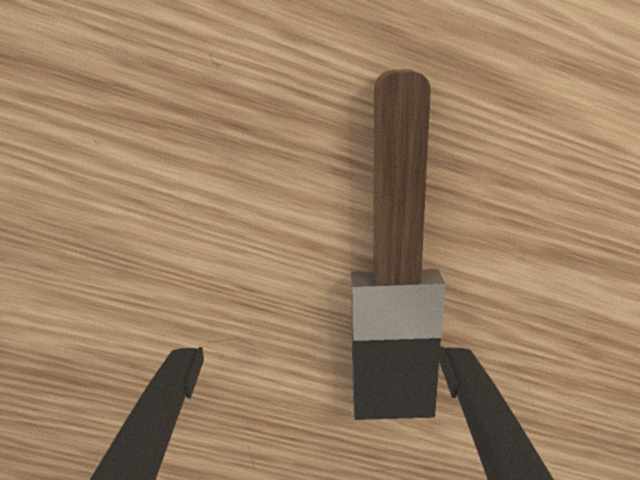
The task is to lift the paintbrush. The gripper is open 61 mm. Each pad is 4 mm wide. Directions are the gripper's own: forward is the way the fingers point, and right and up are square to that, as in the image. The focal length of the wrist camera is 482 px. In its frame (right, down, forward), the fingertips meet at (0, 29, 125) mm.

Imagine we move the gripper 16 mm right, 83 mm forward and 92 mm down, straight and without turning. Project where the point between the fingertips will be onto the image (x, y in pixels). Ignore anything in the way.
(353, 400)

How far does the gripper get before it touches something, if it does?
About 103 mm

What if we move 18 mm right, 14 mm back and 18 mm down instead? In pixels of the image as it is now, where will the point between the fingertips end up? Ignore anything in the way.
(394, 447)
